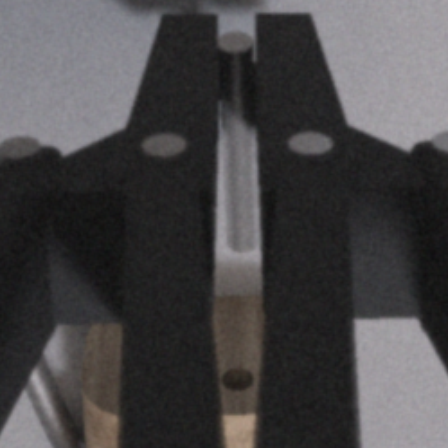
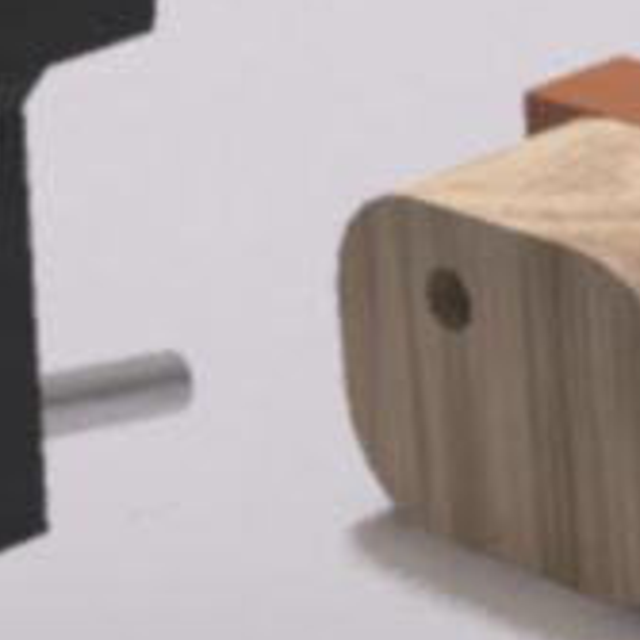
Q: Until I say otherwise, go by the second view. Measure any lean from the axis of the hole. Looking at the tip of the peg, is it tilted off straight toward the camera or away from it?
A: Away
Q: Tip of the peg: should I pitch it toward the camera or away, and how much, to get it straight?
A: Toward, 6°
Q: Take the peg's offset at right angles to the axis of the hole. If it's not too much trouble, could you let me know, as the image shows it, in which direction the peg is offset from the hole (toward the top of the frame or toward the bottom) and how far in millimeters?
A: Toward the top of the frame, 2 mm
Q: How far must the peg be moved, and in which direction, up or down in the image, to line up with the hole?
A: 2 mm down
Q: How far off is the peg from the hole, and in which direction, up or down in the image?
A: 2 mm up
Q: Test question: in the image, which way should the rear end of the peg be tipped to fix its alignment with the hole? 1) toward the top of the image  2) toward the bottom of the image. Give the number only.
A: 2
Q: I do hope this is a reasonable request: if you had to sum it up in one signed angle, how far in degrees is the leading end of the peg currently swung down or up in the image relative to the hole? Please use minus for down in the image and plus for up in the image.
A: -8°
